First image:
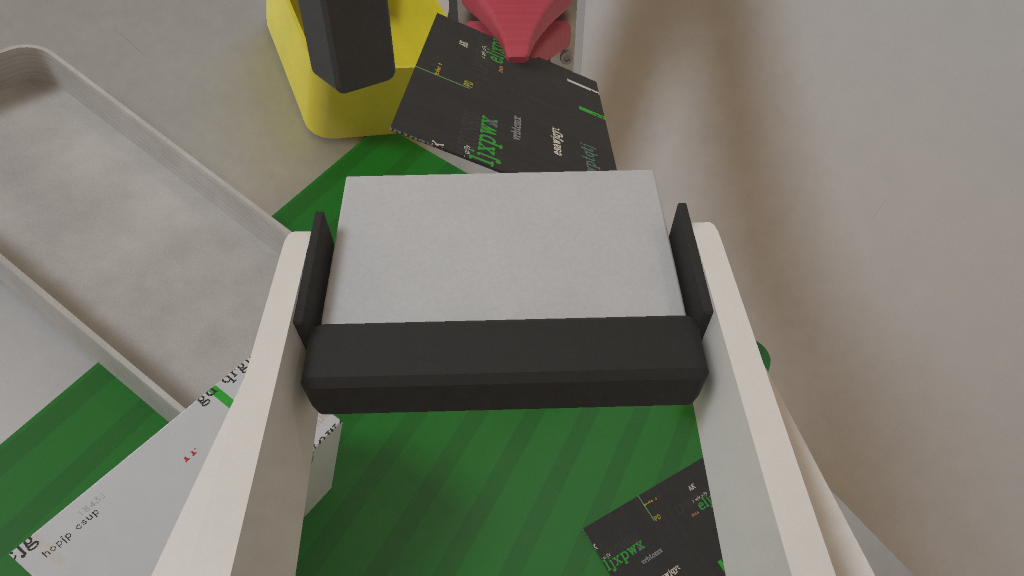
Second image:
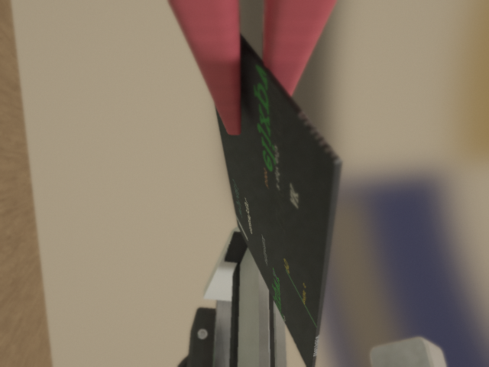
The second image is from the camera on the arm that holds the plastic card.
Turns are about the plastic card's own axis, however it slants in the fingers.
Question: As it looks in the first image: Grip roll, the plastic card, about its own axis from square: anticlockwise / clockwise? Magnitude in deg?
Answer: Clockwise, 23°
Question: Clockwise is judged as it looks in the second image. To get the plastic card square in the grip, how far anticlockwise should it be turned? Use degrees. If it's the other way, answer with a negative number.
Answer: -23
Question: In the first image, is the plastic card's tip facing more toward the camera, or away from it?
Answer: Toward
